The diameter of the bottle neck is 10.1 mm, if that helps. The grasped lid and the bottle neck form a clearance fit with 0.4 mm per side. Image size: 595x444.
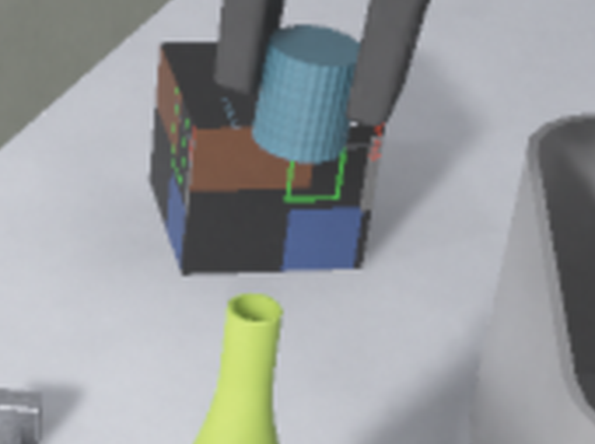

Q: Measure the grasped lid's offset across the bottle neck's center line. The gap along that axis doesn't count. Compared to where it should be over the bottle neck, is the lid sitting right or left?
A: right

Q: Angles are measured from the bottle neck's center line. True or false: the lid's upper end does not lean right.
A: false

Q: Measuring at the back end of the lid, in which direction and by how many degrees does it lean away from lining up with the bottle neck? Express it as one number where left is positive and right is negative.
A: -3°

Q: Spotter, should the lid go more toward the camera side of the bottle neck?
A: No

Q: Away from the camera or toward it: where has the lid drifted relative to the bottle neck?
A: Toward it

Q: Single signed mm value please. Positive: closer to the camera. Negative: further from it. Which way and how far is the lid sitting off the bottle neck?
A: 9.9
